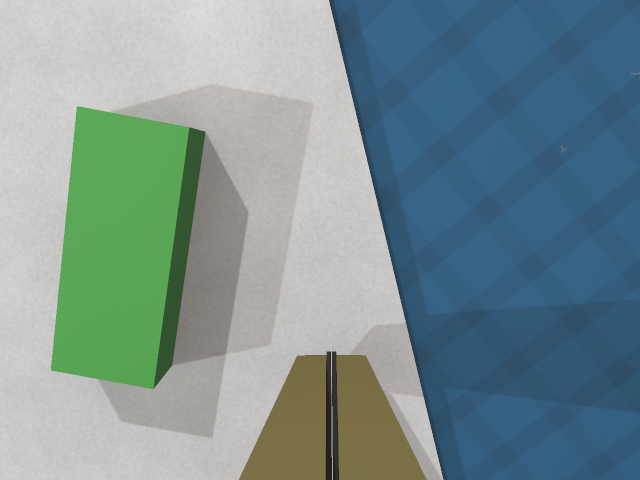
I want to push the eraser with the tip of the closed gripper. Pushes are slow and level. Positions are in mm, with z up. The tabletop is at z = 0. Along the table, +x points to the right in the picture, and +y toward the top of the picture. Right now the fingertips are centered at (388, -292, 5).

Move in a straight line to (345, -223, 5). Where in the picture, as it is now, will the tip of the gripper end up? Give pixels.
(119, 42)

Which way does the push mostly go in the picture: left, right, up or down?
up

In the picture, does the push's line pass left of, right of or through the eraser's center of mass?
Right of it

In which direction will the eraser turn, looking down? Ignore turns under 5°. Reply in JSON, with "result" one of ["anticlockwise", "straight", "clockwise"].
{"result": "anticlockwise"}
